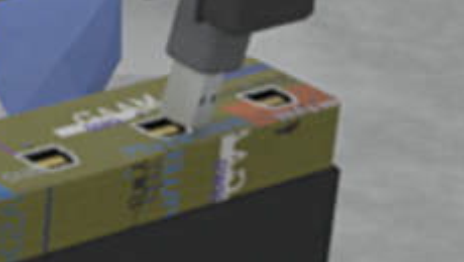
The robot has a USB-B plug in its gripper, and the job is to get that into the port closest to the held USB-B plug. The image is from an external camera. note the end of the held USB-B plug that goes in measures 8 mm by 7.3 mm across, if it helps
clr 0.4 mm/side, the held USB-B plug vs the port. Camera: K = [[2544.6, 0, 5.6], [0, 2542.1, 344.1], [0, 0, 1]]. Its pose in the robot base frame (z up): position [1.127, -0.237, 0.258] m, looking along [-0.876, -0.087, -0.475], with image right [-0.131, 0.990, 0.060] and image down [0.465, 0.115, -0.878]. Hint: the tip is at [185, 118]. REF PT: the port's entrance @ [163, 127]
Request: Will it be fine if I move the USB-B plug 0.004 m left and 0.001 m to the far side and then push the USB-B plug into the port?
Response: No. Swing the USB-B plug's rear end 10° left and 2° to the near side, pivoting on its tip. Roll it 8° clockwise, as seen from its rear end. Then make that move, and guide it straight in.
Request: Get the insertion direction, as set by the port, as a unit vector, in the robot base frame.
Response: [0.00, 0.00, -1.00]
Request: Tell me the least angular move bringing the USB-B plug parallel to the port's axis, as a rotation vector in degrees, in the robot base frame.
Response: [10, 3, 0]
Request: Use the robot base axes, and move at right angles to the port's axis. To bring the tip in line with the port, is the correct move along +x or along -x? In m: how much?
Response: 0.001 m -x
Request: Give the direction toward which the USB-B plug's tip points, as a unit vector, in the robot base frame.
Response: [0.04, -0.18, -0.98]
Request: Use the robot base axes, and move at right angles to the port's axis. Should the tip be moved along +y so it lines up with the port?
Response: no
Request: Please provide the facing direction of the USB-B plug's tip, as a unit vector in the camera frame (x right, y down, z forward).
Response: [-0.24, 0.86, 0.44]
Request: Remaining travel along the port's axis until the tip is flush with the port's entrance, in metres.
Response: 0.003 m
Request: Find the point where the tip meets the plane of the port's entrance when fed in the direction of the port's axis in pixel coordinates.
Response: [184, 131]
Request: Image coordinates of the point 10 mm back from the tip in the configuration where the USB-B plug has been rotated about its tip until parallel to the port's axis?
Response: [190, 69]
